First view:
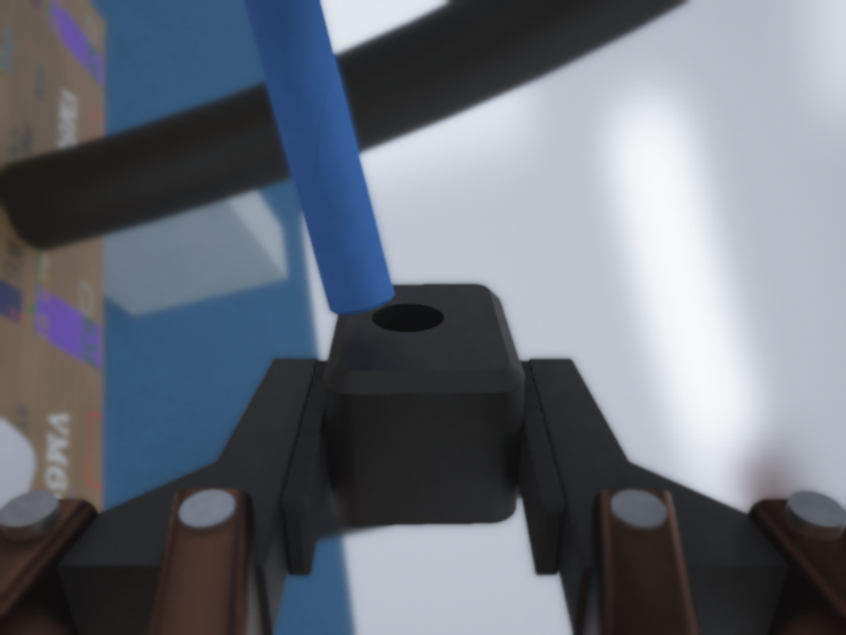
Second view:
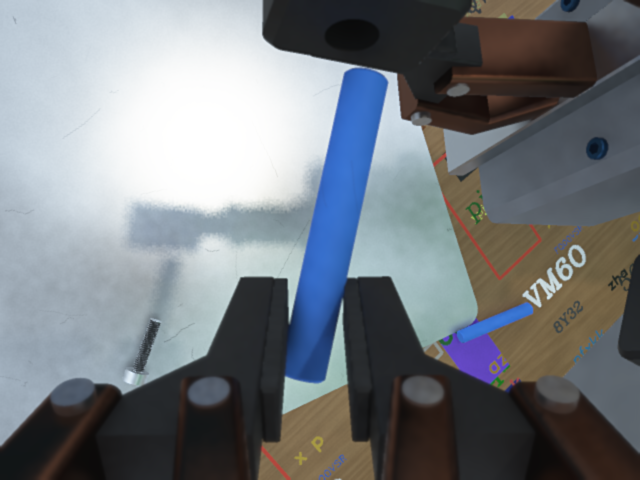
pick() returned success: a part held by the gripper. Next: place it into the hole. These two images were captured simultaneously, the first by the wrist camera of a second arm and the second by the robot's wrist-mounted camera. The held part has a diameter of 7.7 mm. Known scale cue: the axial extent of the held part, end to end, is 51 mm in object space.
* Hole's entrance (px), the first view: [407, 317]
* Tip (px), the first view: [363, 305]
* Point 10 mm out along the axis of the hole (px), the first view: [407, 237]
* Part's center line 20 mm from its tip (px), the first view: [315, 126]
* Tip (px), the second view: [366, 76]
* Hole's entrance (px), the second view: [351, 36]
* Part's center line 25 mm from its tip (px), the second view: [335, 221]
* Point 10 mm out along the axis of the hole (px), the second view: [353, 93]
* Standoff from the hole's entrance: 3.4 mm
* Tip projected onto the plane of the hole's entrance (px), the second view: [366, 57]
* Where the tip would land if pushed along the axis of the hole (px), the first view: [364, 333]
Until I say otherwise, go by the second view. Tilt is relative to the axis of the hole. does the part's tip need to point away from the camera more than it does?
yes
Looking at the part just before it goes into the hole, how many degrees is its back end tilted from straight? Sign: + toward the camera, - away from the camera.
-9°
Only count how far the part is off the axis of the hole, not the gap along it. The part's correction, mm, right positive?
-2.2 mm
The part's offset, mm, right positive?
2.2 mm
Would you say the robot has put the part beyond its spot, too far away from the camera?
Yes
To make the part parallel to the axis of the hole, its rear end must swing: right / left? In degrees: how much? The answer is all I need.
13° right
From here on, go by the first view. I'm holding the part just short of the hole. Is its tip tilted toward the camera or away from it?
Toward the camera.
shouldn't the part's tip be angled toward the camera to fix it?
no
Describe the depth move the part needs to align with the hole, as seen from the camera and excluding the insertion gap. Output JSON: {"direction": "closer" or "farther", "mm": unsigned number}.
{"direction": "farther", "mm": 4.3}
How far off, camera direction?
4.3 mm too close to the camera.
